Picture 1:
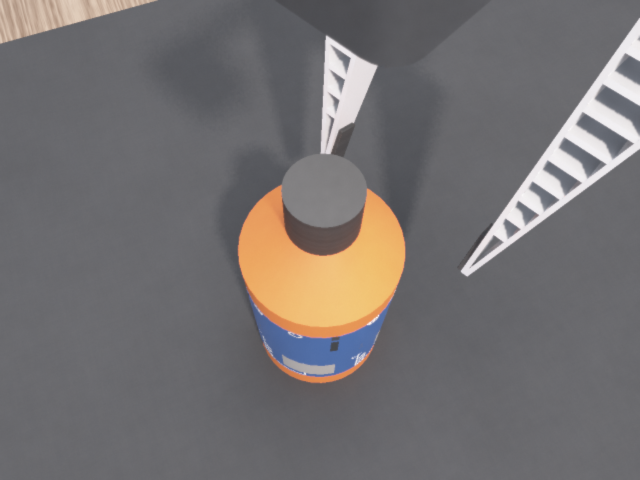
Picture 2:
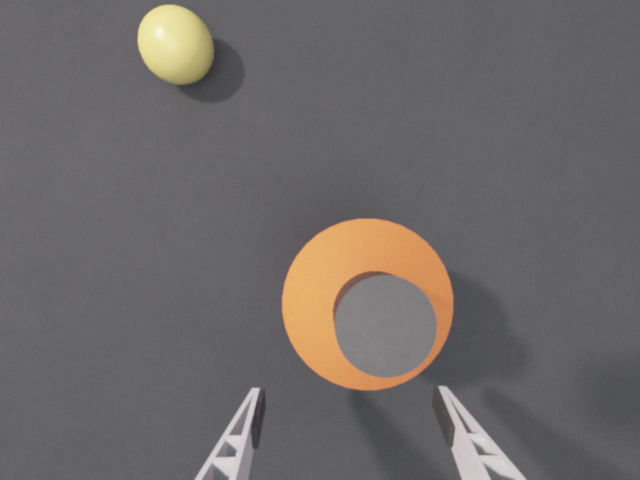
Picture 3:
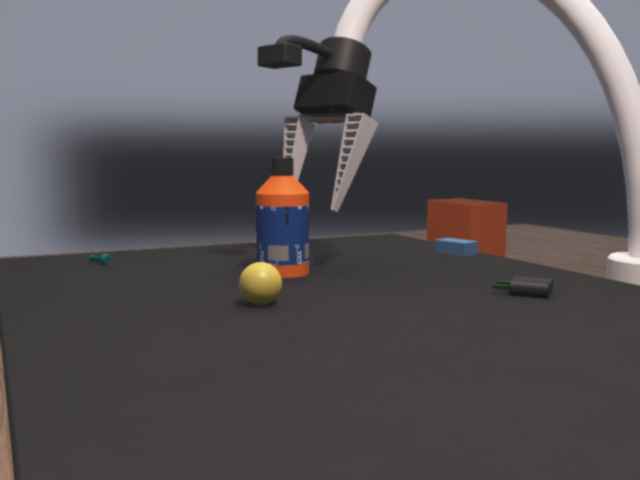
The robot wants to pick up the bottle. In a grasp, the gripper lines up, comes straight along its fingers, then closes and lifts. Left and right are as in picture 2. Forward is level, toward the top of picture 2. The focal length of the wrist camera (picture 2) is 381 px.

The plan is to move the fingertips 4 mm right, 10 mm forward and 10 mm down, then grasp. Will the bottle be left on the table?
Yes.

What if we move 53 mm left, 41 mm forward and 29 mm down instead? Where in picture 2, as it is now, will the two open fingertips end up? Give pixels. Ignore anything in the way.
(173, 296) and (313, 294)

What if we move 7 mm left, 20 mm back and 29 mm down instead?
(259, 415) and (402, 413)

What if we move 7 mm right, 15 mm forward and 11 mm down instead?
(285, 355) and (441, 354)

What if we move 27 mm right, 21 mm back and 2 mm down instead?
(326, 444) and (492, 442)
